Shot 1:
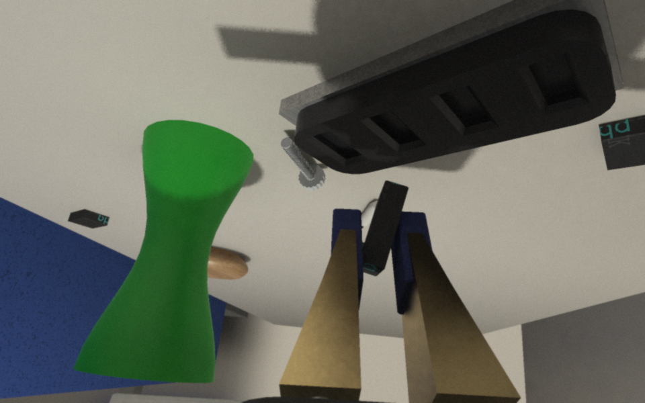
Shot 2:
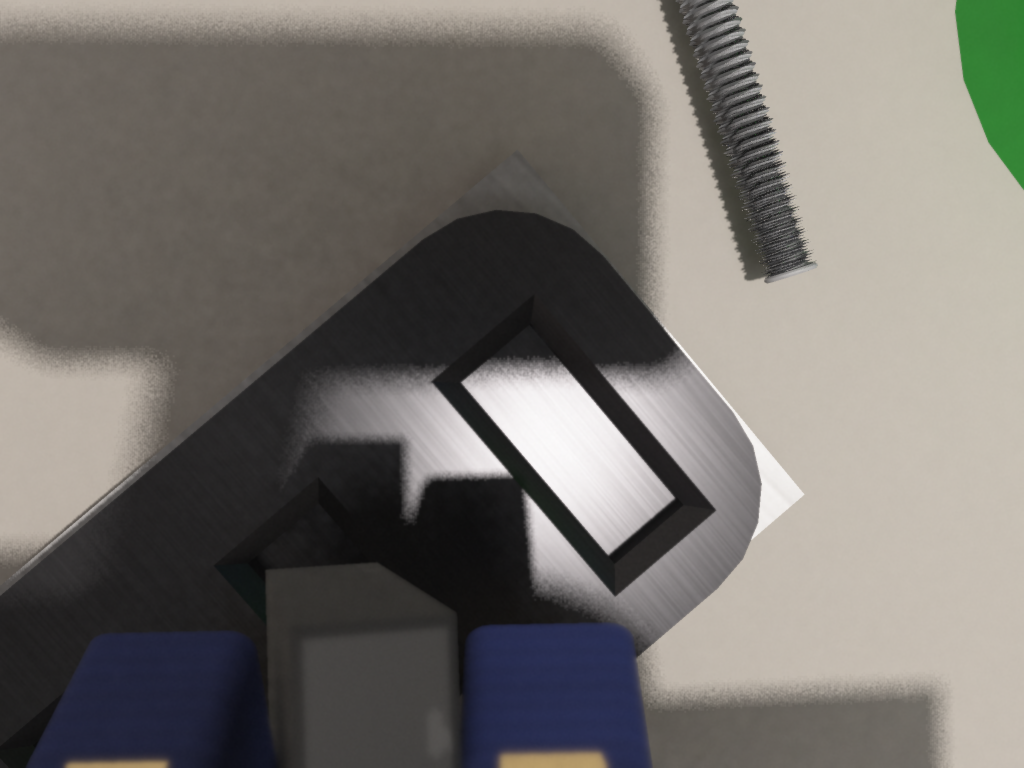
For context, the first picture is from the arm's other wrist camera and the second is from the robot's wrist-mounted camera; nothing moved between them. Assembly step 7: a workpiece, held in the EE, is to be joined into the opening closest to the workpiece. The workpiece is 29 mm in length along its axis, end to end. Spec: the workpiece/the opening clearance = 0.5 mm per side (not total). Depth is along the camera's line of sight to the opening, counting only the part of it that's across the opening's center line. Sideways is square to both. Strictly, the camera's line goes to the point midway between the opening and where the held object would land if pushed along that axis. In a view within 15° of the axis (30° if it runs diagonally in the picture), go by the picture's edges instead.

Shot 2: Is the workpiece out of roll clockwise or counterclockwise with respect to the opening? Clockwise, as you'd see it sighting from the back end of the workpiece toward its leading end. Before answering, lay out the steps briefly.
Across its leading end, its midline runs from [277, 726] to [372, 715]
Matched to the opening, that would run from [288, 755] to [361, 687]
So it's rolled about 39° clockwise
Answer: Clockwise
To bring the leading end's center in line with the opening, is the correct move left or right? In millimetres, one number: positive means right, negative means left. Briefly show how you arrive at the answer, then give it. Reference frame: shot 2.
Leading end at [325, 720], opening at [360, 629]
Gap along the axis ≈ 24.3 mm
Pushed straight in, it lands at [358, 631]
Its miss has a component of 1.2 px left
Scale that way ≈ 10.46 px/mm
Offset = 1.2 / 10.46 = 0.1 mm
Answer: +0.1
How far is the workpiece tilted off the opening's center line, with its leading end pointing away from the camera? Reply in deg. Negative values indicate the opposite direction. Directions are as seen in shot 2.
+10
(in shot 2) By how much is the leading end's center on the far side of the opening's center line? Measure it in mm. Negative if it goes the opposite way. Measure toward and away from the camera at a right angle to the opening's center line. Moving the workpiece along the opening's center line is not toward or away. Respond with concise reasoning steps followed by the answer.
Shot 2: leading end at [325, 720], opening at [360, 629]
Shot 1: leading end at [392, 192], opening at [394, 133]
Let g be the gap along the axis, d the offset away from shot 2's camera, and s the offset to the right in shot 2
s ≈ -0.1 mm
In shot 2 it looks 6.9 mm out along the axis: 0.27 g + 0.96 d = 6.9
In shot 1 it looks 20.8 mm out along the axis: 0.86 g - 0.45 d - 0.25 s = 20.8
Solving: g = 24.3 mm, d = 0.3 mm
Answer: +0.3
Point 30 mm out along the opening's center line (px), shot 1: [391, 207]
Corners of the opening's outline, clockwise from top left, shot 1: [367, 121], [389, 114], [420, 144], [399, 149]
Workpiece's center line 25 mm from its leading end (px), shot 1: [372, 259]
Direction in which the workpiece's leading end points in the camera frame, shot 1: [0.32, -0.92, 0.24]
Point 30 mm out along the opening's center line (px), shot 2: [318, 746]
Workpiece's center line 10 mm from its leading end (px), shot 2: [340, 757]
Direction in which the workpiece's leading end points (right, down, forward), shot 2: [-0.27, 0.07, 0.96]
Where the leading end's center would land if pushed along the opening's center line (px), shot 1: [395, 133]
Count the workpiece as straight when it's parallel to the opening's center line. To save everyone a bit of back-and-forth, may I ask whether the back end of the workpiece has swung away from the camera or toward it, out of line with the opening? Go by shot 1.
Away
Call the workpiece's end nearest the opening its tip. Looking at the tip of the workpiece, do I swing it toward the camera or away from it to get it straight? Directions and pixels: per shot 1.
Away
